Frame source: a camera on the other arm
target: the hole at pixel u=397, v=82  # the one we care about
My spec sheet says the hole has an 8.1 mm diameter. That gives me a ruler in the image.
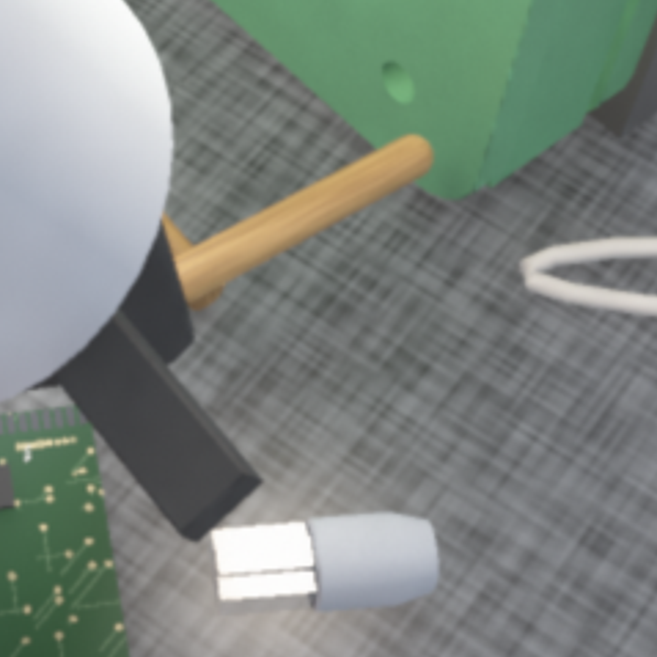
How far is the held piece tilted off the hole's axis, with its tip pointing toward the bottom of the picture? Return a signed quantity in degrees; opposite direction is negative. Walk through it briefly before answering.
Tip at (427, 148)
50 mm back along its center line: (191, 274)
If it were straight, that would be at (201, 301)
The difference has a component of 28.2 px toward the top of the picture
At about 6.3 px/mm, that's 28.2 / 6.3 = 4.5 mm
Its tail end leans asin(4.5 / 50) = 5° that way, so its tip points toward the bottom of the picture
Answer: +5
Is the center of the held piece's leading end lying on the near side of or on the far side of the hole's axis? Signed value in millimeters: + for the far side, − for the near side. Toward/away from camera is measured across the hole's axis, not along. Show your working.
Tip at (427, 148), hole at (397, 82)
Gap along the axis ≈ 6.4 mm
Pushed straight in, it lands at (454, 130)
Its miss has a component of 21.6 px to the near side
Scale that way ≈ 3.25 px/mm
Offset = 21.6 / 3.25 = 6.6 mm
Answer: -6.6
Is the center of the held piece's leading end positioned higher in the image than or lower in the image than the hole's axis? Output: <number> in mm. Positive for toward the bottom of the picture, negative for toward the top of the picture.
+12.2
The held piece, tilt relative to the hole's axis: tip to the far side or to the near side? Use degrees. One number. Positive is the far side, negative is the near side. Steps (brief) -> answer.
If it were straight, the held piece would be seen about 58° from end-on
It's seen about 56° from end-on
Its tail end leans 58 - 56 = 2° to the near side, so its tip points to the far side
Answer: +2
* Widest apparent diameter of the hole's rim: 46 px
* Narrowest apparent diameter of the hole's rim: 26 px
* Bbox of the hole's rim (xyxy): [381, 61, 414, 103]
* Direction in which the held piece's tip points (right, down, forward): [0.81, -0.46, 0.36]
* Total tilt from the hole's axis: 6°
